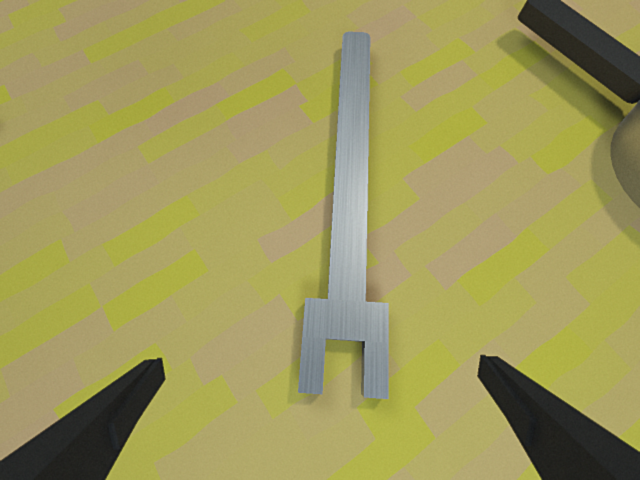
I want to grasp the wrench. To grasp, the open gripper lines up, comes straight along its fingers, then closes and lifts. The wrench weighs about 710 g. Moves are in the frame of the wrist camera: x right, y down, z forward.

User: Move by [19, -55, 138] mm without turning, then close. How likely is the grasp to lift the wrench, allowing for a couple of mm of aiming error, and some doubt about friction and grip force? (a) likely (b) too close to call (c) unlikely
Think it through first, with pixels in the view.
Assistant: Open fingertips: [291, 205] and [406, 203]
Their height above the table: 8 mm
Way in: clear.
The fingers overlap it by 9 mm from their tips.
Width at the pads: 22 mm
Once gripped, the pads press on it about 5° from head-on.
Weight: about 710 g
Center of mass: [349, 198]
The pads can hold that.
Answer: a
